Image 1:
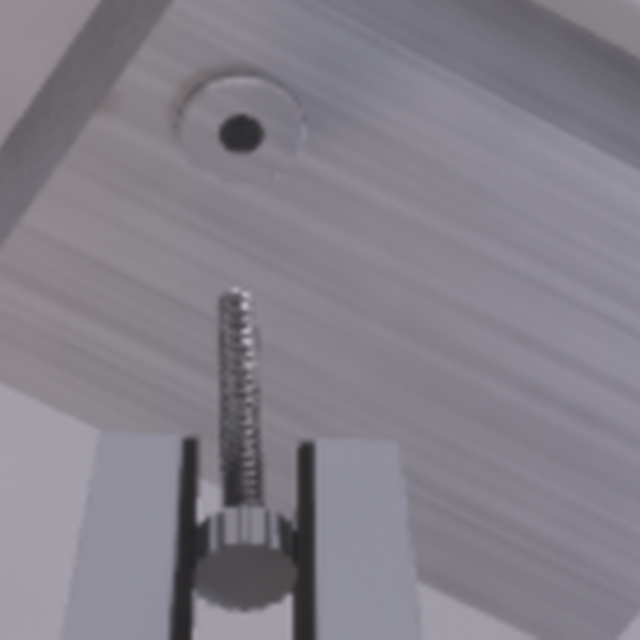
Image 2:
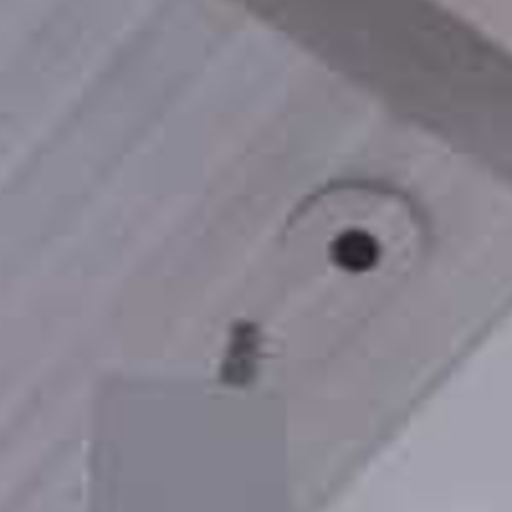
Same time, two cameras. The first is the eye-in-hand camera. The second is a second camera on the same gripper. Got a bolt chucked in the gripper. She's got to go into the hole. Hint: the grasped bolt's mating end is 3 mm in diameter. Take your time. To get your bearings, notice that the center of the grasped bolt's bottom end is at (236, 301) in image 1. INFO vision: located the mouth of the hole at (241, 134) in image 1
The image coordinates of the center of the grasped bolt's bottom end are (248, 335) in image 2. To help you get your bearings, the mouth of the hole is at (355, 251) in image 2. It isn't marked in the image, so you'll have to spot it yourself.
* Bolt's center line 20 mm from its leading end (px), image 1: (243, 544)
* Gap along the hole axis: 10.0 mm

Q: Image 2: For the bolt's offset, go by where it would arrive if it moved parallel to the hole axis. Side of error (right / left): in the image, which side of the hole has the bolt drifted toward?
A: Left

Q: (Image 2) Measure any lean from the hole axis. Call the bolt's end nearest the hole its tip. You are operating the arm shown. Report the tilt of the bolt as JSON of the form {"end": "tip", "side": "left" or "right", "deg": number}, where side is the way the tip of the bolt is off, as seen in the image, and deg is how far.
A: {"end": "tip", "side": "right", "deg": 8}

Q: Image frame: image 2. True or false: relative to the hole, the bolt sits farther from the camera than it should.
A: False

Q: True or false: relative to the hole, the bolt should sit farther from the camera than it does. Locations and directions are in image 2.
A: True
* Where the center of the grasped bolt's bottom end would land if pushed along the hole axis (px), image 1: (238, 212)
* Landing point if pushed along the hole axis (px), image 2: (253, 237)
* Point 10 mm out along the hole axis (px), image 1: (239, 220)
